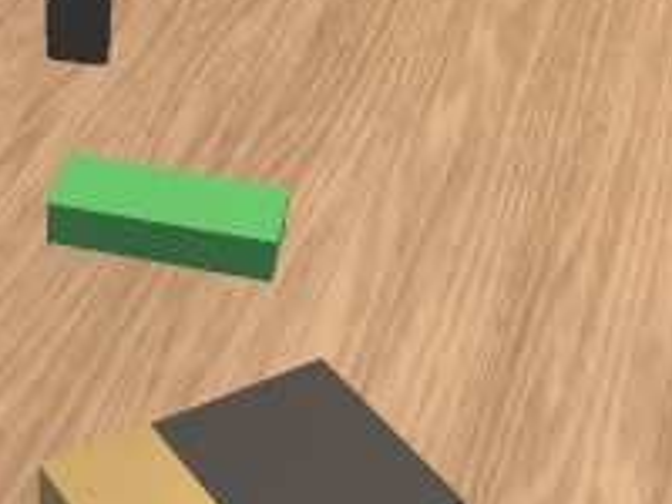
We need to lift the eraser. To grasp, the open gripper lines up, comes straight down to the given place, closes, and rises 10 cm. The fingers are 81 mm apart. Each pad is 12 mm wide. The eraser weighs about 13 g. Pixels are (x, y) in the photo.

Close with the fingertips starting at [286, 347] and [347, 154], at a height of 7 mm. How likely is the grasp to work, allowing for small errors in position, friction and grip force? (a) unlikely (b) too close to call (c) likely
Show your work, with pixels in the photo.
Way in: clear.
Between the pads: nothing. They close 3 mm to the side of it.
Answer: a
